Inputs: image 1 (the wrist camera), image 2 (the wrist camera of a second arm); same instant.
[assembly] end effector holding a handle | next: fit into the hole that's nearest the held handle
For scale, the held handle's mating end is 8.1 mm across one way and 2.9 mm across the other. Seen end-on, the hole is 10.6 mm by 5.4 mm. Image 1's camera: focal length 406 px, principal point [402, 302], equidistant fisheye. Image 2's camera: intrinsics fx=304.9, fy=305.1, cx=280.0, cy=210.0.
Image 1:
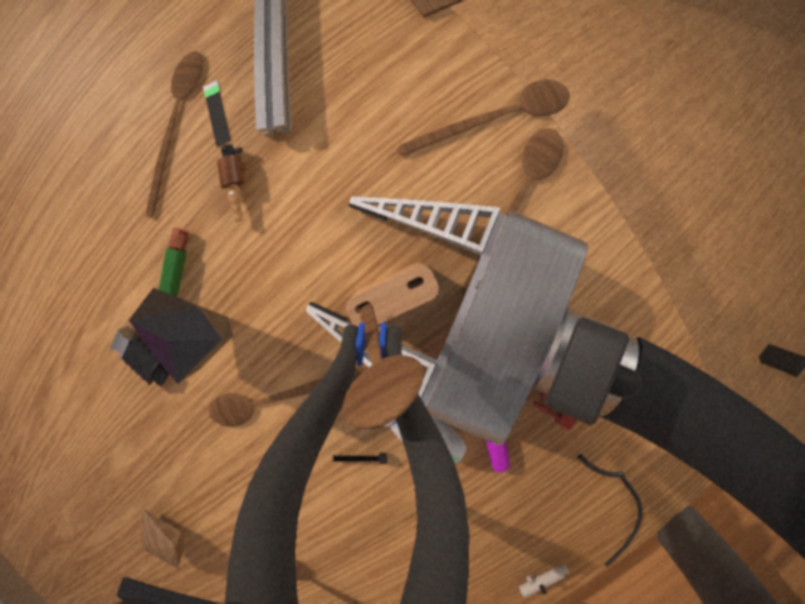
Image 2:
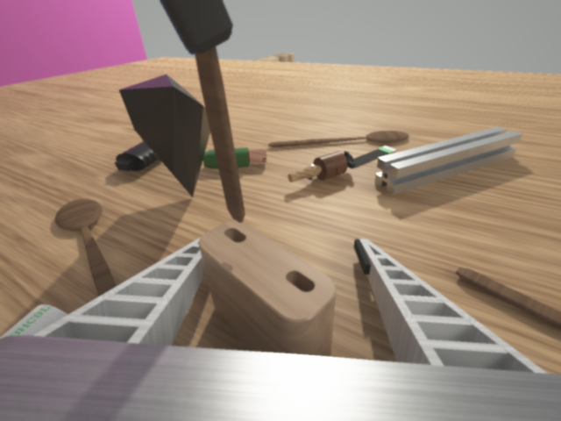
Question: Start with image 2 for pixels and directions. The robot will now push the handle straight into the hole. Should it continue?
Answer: No. Tilt the handle's tail end 8° further from the camera, pivoting on its leading end. Twist it 5° clockwise, as seen from its tail end. Move the handle 2 mm to the left and 2 mm further from the camera. Then guide it straight in.

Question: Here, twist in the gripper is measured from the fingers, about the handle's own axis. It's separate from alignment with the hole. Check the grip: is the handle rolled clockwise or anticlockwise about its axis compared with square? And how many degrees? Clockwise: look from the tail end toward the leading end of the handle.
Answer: anticlockwise, 30°

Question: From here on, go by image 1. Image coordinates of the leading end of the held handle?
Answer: [366, 307]

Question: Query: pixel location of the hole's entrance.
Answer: [363, 307]

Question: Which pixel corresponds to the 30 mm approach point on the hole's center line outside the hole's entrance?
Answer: [357, 316]

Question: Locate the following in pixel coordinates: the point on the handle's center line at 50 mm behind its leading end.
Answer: [370, 330]

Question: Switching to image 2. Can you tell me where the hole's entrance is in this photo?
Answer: [235, 235]

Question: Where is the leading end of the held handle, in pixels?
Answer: [237, 219]

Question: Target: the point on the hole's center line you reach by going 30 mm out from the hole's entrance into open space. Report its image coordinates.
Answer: [223, 163]

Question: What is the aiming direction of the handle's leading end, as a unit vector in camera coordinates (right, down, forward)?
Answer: [0.05, 0.75, 0.66]

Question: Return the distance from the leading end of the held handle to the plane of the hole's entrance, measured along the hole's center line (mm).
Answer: 9 mm

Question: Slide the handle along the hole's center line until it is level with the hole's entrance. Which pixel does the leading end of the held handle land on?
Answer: [240, 238]

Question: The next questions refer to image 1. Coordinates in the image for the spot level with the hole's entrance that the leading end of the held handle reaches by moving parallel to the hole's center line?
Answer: [367, 304]

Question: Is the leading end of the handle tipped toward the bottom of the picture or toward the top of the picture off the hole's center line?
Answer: up

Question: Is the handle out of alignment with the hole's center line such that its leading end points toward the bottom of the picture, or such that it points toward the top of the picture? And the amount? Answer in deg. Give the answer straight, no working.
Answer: up, 3°
